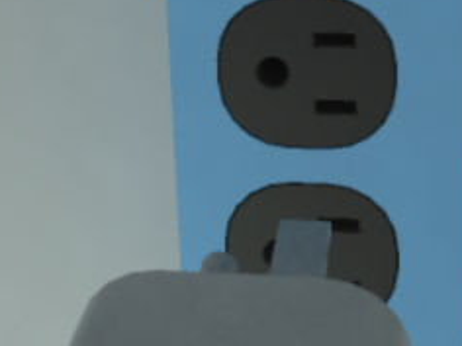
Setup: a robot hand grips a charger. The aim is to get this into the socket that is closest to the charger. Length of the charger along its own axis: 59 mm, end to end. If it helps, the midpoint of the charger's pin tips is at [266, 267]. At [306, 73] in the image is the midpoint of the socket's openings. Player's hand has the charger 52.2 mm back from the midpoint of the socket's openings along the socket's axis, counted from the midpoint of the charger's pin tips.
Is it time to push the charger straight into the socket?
Yes. It's lined up and straight, so push it straight in.
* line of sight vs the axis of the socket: 28°
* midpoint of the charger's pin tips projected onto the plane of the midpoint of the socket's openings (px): [306, 73]
